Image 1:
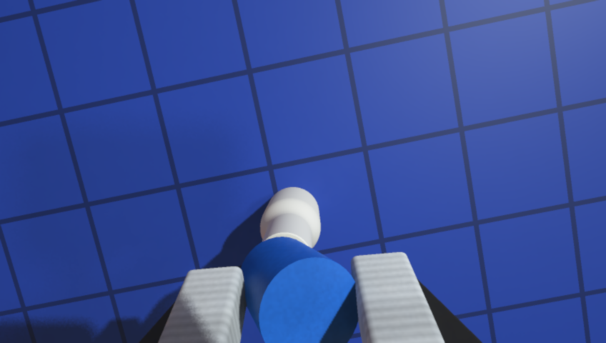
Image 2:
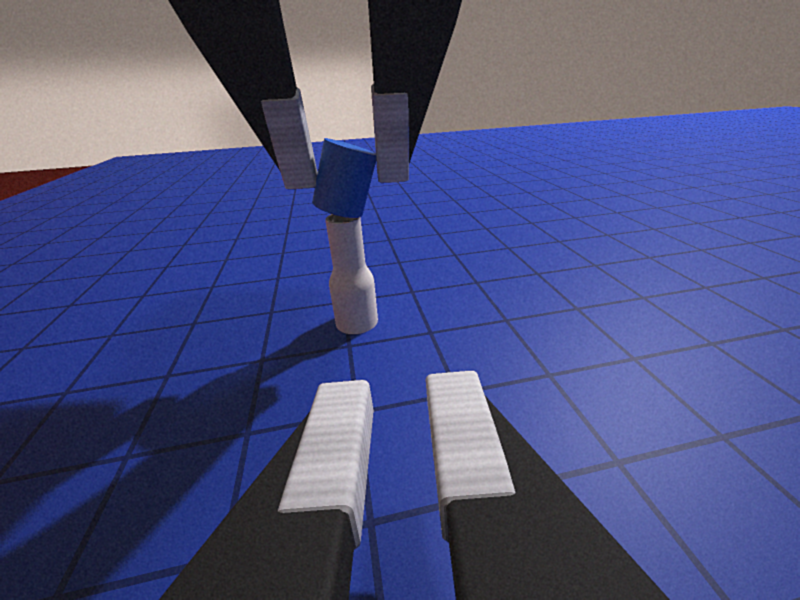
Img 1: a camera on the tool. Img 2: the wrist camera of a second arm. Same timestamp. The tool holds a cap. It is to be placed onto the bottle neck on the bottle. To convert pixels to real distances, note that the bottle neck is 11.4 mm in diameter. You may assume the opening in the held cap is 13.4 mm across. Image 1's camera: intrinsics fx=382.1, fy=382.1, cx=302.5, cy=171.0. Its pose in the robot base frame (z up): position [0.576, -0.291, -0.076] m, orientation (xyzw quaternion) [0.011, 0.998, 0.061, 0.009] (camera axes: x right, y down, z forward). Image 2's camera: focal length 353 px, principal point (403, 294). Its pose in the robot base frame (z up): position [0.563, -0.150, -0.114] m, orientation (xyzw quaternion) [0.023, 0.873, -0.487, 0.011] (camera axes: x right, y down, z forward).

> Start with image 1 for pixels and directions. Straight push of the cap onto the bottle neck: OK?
No. Tilt the cap's rear end 18 deg to the left and 10 deg away from the viewer, pivoting on its leading end. Move the cap 2.5 mm toward the viewer. Then slide it straight on.
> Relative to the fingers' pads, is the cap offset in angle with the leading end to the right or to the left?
left
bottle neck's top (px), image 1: (284, 259)
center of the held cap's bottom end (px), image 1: (279, 277)
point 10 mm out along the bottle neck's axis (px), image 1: (281, 279)
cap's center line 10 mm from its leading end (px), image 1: (294, 292)
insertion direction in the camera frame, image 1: [0.02, -0.12, 0.99]
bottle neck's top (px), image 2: (342, 217)
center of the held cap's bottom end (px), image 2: (337, 209)
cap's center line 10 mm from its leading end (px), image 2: (344, 177)
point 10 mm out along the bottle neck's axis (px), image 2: (338, 186)
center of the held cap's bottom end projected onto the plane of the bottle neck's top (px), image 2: (339, 219)
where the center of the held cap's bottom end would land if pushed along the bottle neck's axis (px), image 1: (280, 270)
